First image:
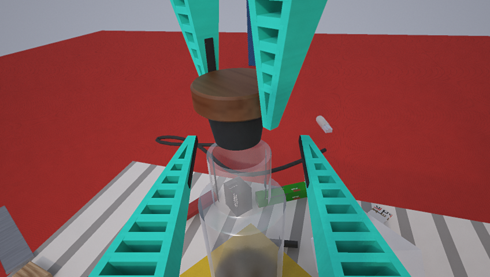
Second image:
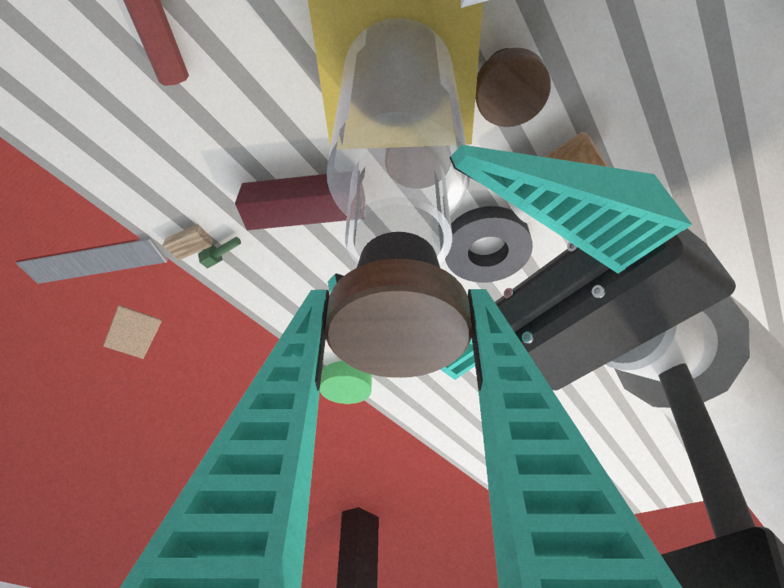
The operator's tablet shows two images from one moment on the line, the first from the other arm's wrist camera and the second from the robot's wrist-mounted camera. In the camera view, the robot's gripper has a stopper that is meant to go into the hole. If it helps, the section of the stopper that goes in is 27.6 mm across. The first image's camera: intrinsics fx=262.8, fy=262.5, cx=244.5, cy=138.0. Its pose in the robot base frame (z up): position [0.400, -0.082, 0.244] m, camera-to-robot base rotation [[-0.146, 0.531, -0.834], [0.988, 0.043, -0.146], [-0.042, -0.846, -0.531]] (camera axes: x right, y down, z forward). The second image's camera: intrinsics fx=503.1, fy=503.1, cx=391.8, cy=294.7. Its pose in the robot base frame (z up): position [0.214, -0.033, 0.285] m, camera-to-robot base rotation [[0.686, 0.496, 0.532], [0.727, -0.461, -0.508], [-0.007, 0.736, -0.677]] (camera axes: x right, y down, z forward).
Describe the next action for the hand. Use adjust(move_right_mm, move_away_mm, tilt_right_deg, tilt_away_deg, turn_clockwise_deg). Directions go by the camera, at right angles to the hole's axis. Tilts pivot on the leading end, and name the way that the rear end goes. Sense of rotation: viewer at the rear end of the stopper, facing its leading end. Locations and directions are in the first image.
adjust(0.0, 0.0, 0, 0, 0)
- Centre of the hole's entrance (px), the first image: (238, 152)
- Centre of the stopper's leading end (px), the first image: (237, 137)
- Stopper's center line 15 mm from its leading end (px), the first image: (236, 110)
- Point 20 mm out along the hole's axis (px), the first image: (236, 118)
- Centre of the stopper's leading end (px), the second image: (398, 261)
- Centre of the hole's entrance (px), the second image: (398, 241)
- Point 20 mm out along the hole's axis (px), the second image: (398, 287)
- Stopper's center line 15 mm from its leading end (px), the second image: (398, 297)
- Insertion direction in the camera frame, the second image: [0.01, -0.74, 0.68]
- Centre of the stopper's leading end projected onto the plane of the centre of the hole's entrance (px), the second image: (398, 241)
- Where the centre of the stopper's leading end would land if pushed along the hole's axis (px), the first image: (238, 152)
